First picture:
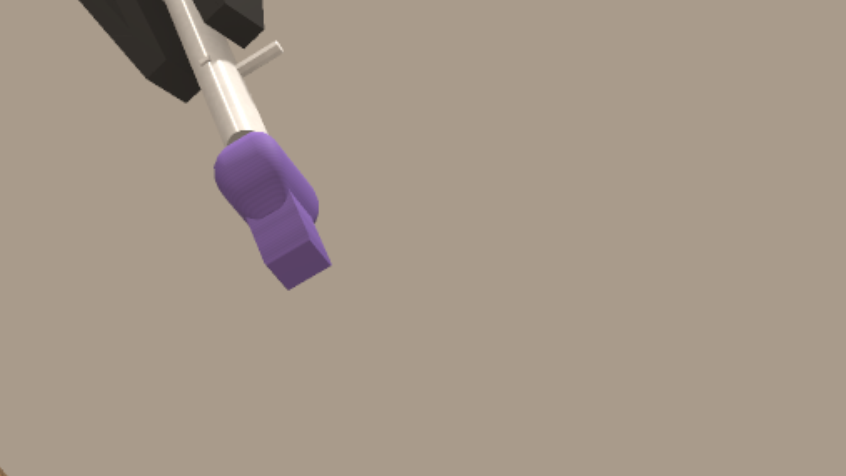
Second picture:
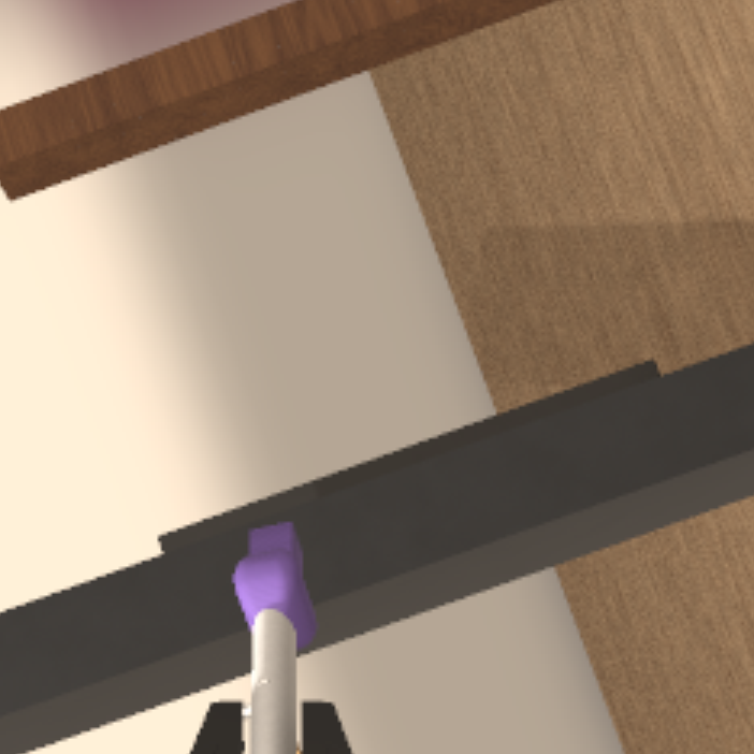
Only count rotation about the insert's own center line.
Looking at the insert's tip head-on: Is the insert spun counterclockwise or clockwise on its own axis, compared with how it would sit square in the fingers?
Clockwise

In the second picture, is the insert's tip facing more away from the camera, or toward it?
Away
